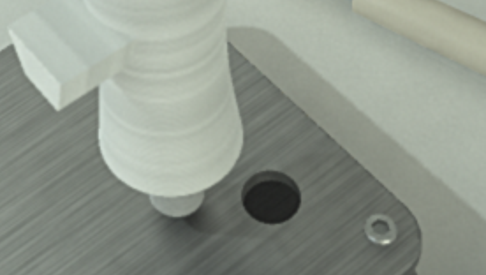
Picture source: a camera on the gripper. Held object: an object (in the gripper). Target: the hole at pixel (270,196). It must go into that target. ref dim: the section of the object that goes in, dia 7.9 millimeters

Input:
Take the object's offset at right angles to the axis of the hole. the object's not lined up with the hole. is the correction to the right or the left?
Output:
to the right

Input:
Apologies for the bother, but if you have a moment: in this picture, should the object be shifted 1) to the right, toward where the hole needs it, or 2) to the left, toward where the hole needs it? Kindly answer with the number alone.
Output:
1

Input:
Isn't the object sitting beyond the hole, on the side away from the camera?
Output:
Yes

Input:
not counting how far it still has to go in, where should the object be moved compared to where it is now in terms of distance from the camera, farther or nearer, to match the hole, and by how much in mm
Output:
nearer, 1.1 mm

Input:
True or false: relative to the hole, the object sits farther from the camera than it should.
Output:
True

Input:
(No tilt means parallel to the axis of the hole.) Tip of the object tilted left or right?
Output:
Left

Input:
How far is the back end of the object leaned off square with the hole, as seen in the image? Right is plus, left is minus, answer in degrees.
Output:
4°

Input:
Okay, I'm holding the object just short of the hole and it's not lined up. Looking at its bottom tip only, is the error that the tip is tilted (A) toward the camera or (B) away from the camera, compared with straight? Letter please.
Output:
A
